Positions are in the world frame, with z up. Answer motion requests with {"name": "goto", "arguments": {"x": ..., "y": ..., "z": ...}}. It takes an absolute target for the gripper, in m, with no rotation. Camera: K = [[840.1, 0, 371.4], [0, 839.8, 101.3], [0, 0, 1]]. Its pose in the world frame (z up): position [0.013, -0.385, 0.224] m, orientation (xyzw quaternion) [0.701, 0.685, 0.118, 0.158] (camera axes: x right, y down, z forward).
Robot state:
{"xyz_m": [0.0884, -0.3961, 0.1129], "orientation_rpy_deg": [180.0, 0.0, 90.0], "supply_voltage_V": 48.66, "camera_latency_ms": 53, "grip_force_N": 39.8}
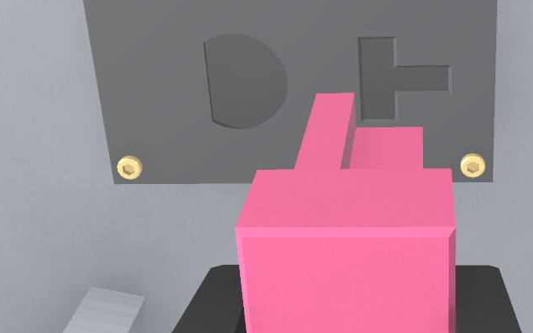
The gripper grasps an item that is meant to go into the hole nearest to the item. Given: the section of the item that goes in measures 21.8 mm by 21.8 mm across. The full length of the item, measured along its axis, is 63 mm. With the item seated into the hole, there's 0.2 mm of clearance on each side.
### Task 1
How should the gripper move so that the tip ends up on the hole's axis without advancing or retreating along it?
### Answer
{"name": "goto", "arguments": {"x": 0.0910, "y": -0.3895, "z": 0.1129}}
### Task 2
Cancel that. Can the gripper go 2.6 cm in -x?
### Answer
{"name": "goto", "arguments": {"x": 0.0624, "y": -0.3961, "z": 0.1129}}
